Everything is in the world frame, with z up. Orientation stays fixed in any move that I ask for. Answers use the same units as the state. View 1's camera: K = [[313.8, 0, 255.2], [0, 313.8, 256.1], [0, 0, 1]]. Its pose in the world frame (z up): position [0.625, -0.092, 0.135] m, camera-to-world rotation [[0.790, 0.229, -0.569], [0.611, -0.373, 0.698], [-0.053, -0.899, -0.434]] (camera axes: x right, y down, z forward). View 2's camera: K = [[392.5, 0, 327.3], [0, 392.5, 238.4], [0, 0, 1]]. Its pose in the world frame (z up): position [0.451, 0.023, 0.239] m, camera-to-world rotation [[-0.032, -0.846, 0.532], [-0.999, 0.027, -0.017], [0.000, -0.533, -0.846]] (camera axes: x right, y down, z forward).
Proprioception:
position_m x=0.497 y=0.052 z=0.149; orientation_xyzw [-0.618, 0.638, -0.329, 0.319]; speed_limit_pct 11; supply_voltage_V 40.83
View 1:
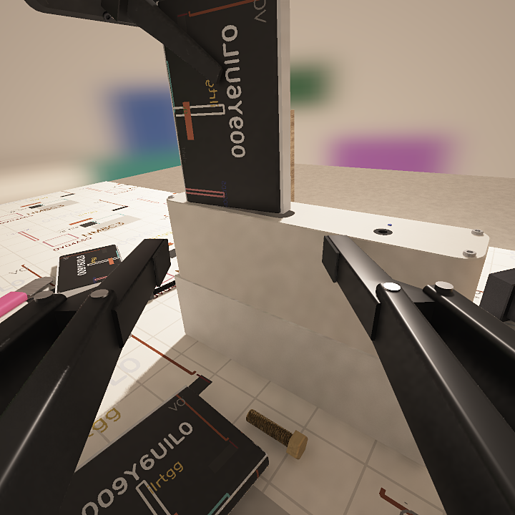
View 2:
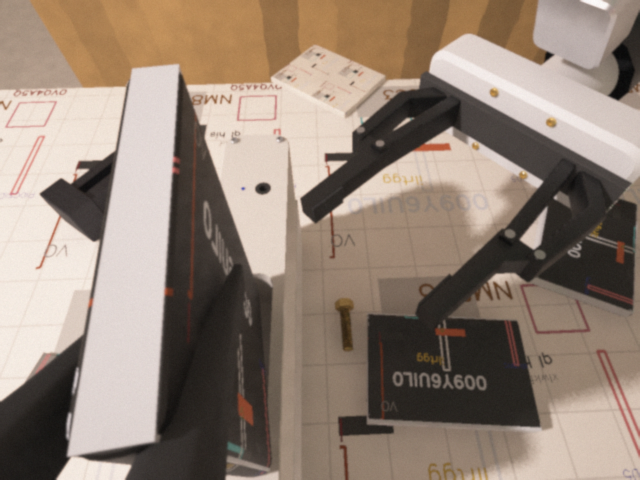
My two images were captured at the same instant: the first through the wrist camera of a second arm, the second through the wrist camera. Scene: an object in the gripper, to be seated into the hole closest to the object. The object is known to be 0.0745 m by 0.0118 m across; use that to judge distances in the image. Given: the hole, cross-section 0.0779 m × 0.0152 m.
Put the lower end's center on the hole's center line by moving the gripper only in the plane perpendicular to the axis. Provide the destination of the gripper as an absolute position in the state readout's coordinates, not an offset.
x=0.501 y=0.052 z=0.149

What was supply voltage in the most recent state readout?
40.83 V
